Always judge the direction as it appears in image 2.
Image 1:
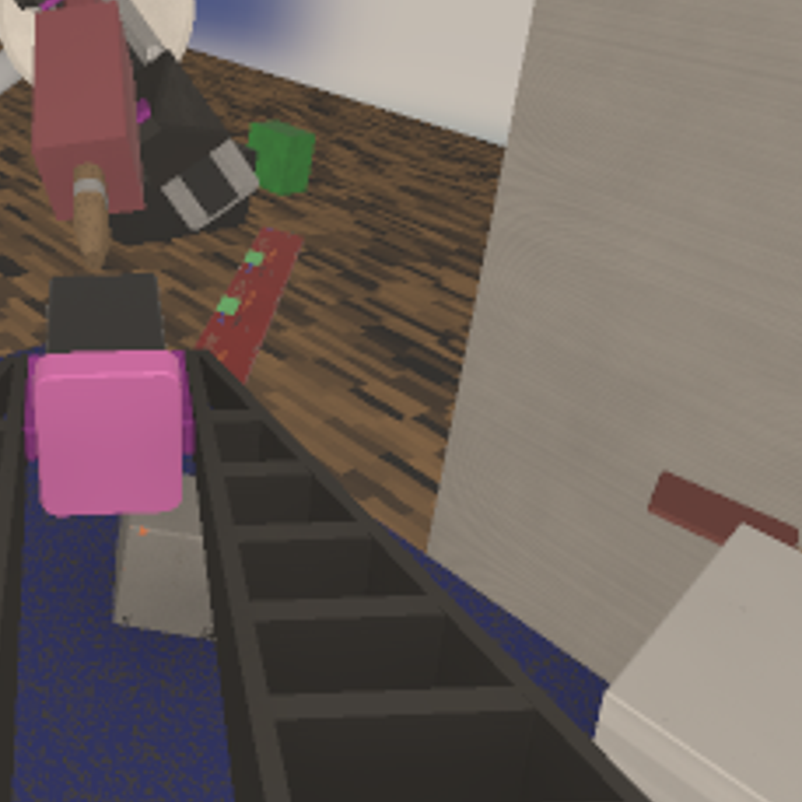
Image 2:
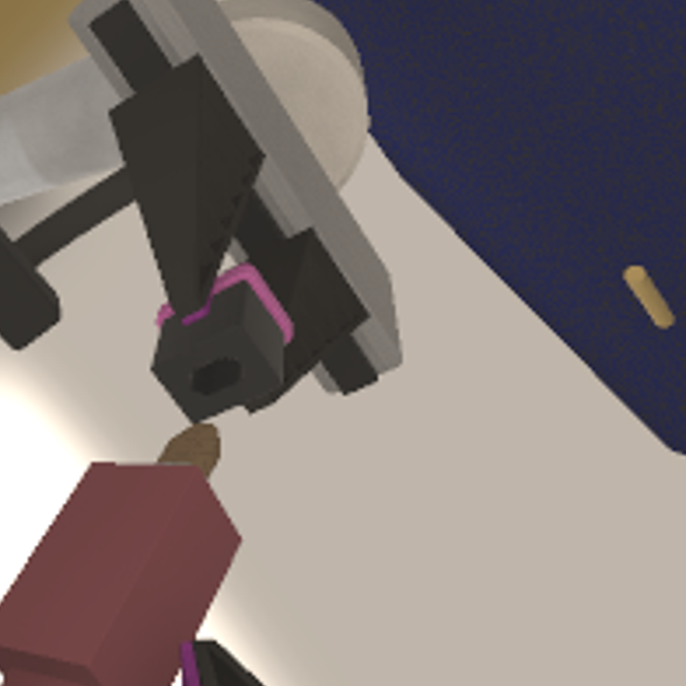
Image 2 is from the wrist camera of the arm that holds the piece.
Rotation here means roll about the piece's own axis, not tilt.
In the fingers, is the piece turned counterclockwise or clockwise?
counterclockwise
